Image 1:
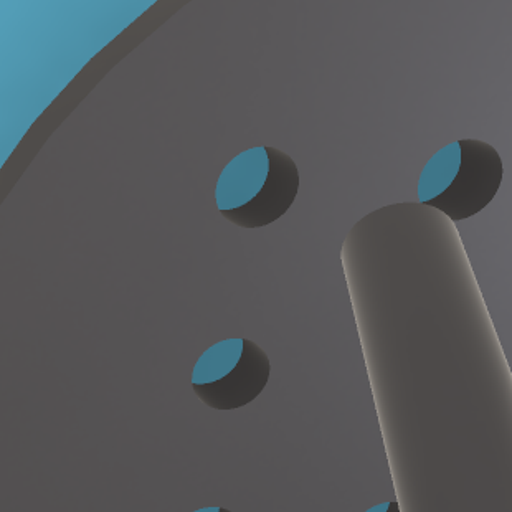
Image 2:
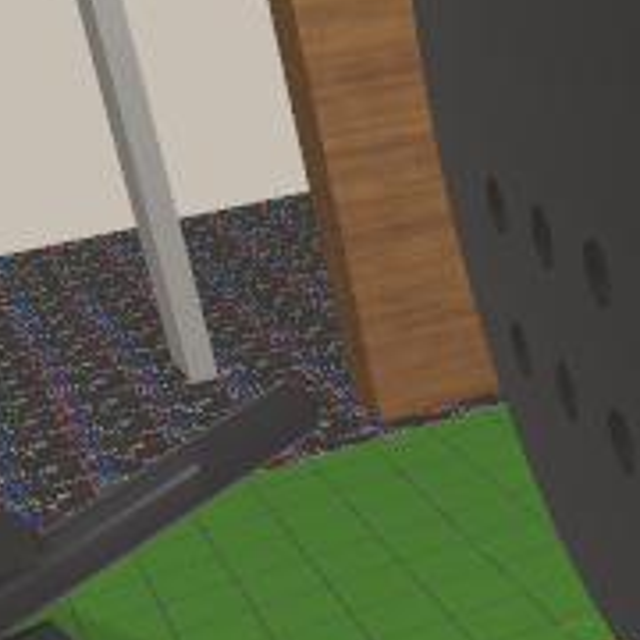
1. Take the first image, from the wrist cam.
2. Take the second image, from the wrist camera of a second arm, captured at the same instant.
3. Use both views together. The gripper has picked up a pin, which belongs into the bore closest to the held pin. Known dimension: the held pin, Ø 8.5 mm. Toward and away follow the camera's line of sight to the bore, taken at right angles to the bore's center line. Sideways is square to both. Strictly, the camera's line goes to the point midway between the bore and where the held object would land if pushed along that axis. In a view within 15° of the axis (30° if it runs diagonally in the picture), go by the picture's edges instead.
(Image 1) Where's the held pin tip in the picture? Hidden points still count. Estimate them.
[396, 241]
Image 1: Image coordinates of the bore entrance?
[257, 187]
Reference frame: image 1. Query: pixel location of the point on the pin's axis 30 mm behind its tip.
[469, 482]
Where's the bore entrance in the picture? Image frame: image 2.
[520, 349]
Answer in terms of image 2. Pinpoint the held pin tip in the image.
[307, 400]
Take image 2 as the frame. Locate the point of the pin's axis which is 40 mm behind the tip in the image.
[46, 568]
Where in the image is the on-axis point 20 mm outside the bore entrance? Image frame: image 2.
[384, 381]
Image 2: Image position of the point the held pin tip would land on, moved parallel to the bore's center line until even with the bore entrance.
[516, 351]
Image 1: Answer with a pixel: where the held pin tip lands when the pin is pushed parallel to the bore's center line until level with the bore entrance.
[251, 164]
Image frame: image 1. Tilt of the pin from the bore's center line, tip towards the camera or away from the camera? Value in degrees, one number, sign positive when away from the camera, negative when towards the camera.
6
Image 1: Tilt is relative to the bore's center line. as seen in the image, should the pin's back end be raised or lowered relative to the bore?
it should be raised.
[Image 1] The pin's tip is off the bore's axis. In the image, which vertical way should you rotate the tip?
Down
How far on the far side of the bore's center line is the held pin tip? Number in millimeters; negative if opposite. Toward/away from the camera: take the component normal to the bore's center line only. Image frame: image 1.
-2
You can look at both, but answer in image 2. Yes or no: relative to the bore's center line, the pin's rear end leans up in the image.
no
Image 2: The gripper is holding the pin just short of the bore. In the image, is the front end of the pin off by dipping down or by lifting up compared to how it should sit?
up
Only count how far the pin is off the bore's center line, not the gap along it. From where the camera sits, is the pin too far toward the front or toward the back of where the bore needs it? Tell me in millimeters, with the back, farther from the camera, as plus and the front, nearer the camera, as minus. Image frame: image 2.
+3 mm
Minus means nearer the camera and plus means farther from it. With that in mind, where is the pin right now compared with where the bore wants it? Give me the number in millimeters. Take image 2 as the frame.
+3 mm
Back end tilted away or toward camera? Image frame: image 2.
toward
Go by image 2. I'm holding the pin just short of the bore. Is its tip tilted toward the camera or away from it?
Away from the camera.
